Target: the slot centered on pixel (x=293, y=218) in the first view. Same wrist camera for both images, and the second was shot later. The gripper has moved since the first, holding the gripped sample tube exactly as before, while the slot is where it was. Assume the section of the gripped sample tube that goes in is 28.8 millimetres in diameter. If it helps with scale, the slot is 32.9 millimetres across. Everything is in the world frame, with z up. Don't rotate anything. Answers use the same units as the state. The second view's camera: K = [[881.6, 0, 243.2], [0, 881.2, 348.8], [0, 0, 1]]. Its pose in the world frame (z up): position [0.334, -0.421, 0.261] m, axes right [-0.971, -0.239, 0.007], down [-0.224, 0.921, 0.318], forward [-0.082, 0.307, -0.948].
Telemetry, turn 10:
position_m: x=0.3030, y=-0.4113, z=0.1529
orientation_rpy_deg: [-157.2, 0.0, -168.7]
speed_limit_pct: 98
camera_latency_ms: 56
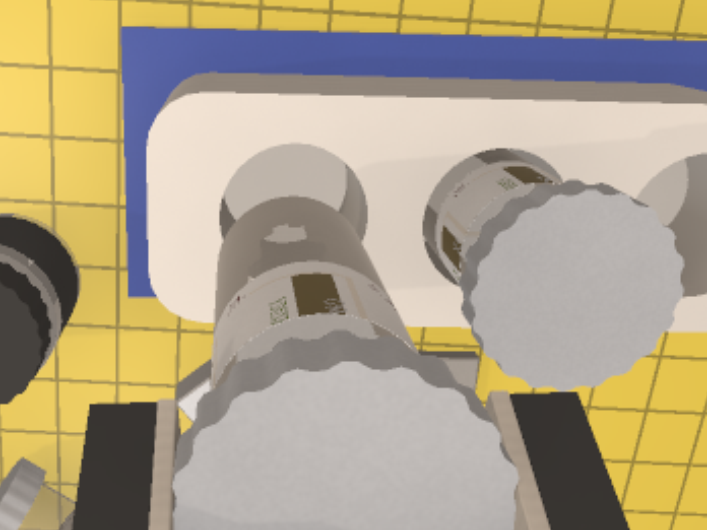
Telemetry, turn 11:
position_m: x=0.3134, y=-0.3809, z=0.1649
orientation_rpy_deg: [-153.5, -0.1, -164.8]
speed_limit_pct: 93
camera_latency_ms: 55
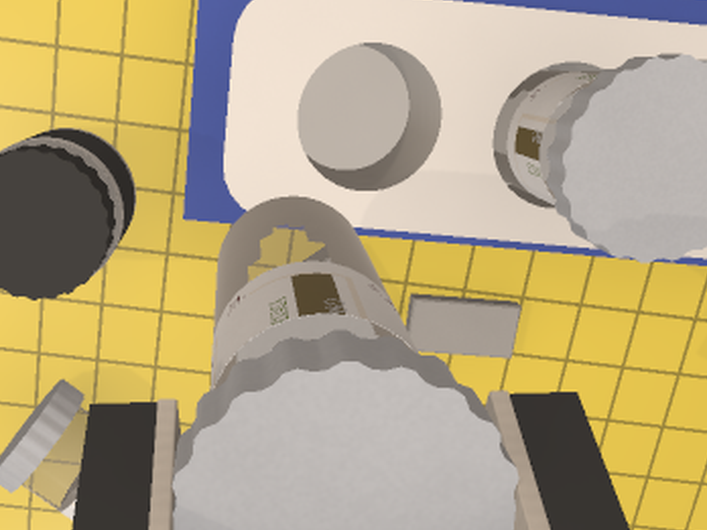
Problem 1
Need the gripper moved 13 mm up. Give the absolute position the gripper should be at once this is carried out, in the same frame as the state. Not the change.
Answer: x=0.3134, y=-0.3809, z=0.1779
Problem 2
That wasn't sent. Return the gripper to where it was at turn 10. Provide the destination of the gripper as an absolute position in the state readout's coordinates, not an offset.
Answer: x=0.3030, y=-0.4113, z=0.1529
